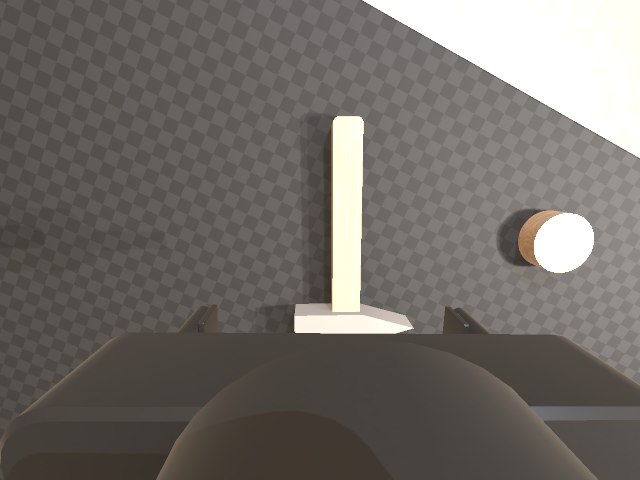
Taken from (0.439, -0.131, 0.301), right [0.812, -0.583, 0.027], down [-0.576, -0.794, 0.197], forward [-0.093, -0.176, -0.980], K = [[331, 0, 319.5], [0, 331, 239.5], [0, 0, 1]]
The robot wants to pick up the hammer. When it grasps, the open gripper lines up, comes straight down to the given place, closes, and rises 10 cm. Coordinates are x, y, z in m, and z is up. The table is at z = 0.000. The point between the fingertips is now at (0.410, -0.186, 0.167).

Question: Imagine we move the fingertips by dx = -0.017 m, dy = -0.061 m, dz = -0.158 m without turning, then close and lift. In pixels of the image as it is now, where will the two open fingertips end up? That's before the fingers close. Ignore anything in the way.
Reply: (291, 305) and (395, 305)

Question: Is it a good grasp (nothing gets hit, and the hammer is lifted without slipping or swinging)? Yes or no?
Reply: Yes

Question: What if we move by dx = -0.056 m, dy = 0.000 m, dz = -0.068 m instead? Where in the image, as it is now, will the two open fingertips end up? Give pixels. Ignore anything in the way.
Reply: (178, 321) and (329, 322)

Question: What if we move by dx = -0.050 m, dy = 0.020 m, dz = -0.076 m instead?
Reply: (170, 288) and (319, 289)

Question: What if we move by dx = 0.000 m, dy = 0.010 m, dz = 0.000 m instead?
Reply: (202, 300) and (431, 302)

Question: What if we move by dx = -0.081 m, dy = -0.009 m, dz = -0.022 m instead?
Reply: (120, 398) and (307, 398)

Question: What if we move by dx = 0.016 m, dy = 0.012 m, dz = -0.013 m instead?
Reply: (235, 267) and (446, 269)

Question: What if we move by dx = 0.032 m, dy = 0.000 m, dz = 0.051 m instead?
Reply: (259, 333) and (613, 335)

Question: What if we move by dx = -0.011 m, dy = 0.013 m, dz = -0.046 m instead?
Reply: (210, 277) and (383, 279)

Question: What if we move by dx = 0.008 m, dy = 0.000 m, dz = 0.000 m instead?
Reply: (232, 308) and (458, 310)
